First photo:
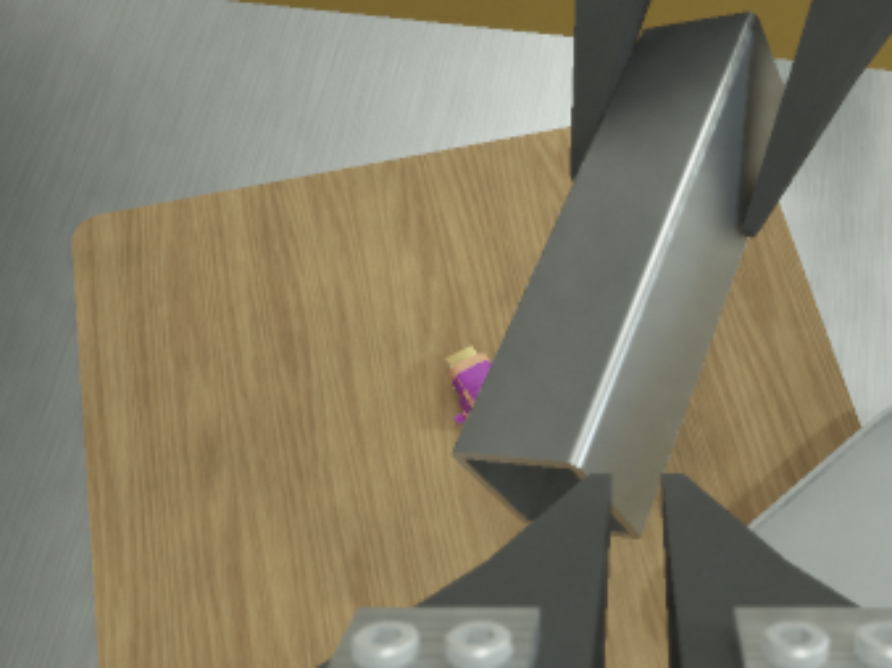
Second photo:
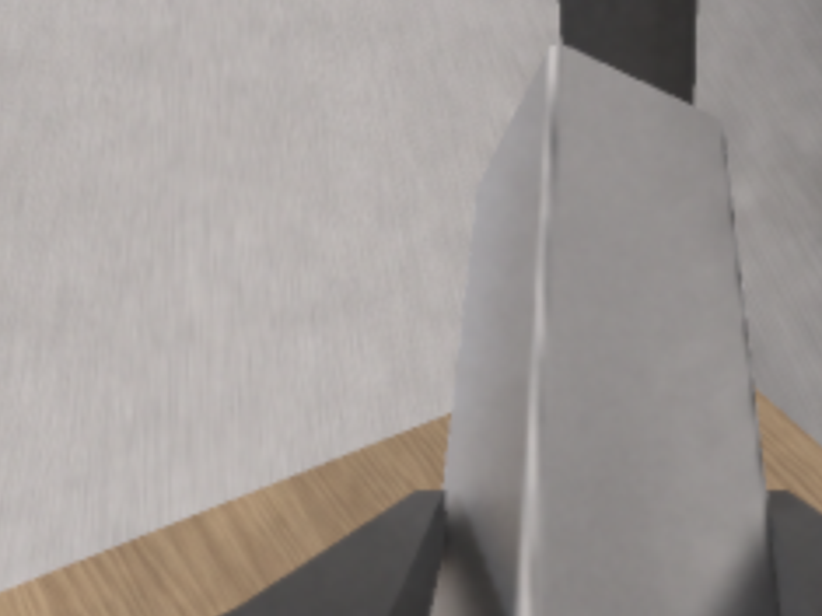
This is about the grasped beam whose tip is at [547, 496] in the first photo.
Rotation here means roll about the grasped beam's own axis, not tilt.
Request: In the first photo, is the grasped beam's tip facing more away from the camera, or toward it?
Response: Toward

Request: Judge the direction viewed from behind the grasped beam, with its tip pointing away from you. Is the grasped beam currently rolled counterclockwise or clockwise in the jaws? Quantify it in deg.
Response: Clockwise, 27°

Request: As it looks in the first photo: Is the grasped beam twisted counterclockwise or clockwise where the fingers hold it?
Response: Counterclockwise

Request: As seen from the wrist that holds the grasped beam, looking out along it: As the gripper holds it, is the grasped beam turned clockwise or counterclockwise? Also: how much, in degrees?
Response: Clockwise, 27°
